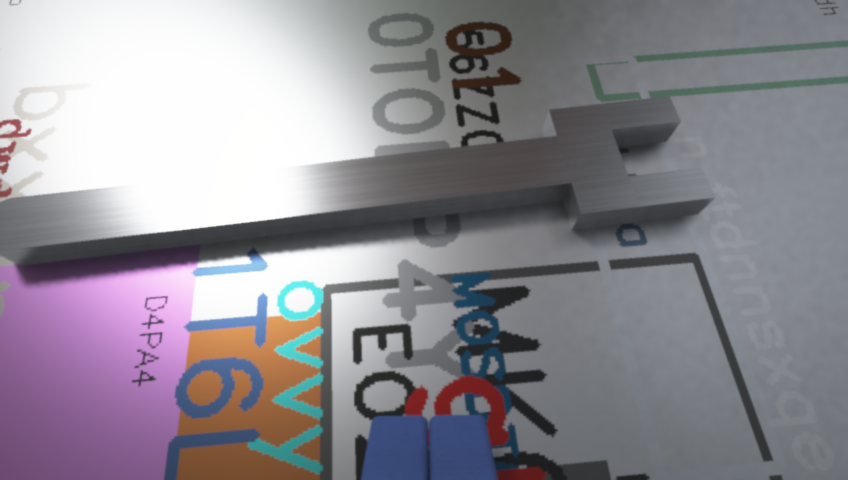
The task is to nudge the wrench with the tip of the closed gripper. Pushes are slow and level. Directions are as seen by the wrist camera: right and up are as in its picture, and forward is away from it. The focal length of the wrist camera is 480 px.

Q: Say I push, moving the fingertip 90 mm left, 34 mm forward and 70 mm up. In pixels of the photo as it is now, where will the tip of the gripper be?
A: (81, 119)

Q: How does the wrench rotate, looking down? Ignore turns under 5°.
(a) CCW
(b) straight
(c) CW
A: c

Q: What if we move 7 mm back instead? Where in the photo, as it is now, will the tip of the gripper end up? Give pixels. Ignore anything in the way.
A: (429, 459)
